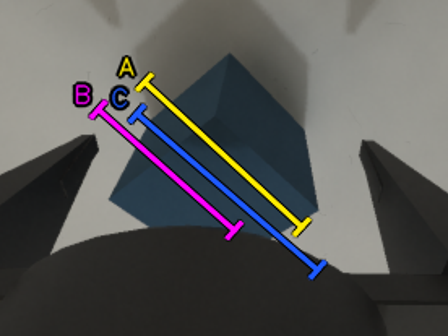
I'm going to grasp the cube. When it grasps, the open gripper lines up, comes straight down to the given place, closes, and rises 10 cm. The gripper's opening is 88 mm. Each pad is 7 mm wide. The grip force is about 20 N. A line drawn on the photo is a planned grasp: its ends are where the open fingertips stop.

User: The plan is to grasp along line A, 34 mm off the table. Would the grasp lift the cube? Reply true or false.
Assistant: true
